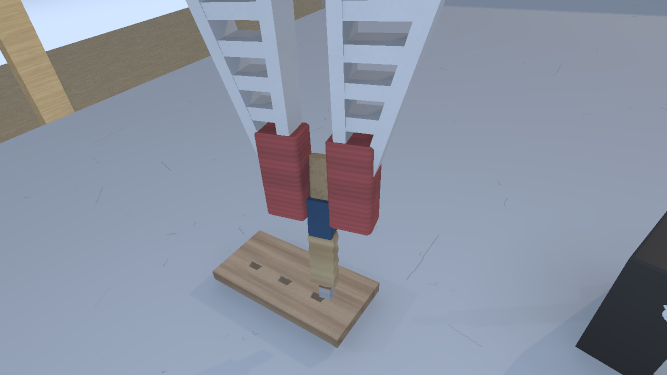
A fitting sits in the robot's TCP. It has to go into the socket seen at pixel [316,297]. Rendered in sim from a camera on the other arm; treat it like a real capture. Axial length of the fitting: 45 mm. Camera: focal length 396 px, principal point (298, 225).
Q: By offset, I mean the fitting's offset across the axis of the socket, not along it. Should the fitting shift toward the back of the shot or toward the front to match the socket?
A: Toward the back

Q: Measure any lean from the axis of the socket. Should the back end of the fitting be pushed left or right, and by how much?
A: Left, 1.8°

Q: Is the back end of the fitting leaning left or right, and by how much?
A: Right, 1.8°

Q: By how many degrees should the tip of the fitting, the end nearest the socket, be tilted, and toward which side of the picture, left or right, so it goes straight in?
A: 1.8° to the right

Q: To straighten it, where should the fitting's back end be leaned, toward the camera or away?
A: It should be leaned toward the camera.

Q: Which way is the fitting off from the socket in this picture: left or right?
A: right

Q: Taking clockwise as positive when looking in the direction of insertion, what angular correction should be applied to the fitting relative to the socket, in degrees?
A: 11.8°
